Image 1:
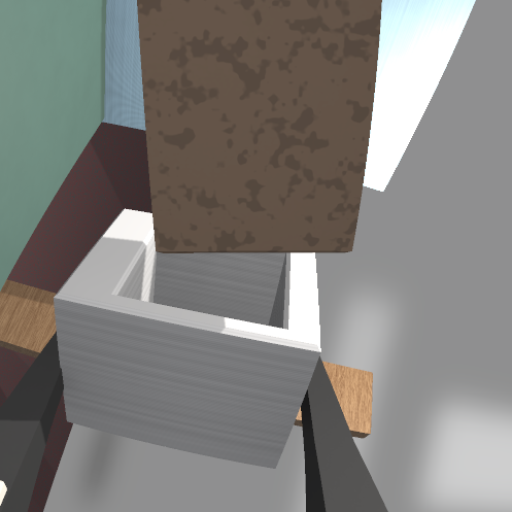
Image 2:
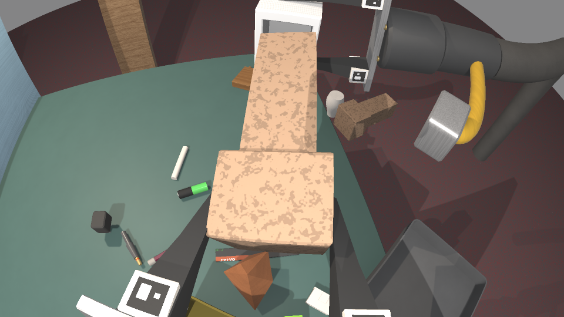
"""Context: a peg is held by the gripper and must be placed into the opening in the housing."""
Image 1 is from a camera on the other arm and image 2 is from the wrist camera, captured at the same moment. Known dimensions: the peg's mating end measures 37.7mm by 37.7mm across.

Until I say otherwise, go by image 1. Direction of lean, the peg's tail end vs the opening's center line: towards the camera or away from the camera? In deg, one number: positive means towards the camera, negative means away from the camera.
4
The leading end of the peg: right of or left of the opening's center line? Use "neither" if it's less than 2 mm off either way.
Right
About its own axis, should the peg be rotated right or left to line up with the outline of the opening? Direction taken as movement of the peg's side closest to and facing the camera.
Left
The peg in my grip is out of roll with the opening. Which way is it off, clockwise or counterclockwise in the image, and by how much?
Counterclockwise, by 9°.
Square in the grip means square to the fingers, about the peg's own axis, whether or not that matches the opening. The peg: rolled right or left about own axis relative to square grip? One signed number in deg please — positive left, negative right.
-9
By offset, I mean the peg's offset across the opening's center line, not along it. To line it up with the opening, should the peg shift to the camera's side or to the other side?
the other side
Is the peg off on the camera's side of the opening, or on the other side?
the camera's side
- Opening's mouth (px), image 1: (212, 266)
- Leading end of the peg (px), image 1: (248, 210)
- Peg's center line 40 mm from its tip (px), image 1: (252, 27)
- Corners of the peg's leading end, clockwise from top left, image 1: (175, 179), (311, 179), (344, 253), (162, 253)
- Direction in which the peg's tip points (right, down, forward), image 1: [0.03, 0.81, 0.58]
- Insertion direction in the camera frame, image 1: [-0.10, 0.84, 0.54]
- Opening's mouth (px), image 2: (285, 43)
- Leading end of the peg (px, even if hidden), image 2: (290, 51)
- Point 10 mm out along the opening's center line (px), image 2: (283, 50)
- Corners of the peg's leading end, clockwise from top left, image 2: (262, 33), (314, 32), (314, 67), (269, 67)
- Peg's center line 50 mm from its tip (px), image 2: (285, 105)
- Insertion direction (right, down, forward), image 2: [0.13, -0.84, 0.53]
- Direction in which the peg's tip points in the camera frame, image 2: [0.07, -0.91, 0.42]
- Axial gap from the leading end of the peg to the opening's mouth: 19.4 mm
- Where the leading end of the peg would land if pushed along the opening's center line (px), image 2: (293, 37)
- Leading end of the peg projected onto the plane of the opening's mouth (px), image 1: (236, 282)
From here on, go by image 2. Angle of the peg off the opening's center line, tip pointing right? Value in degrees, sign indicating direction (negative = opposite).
-5
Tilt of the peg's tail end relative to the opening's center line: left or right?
Right
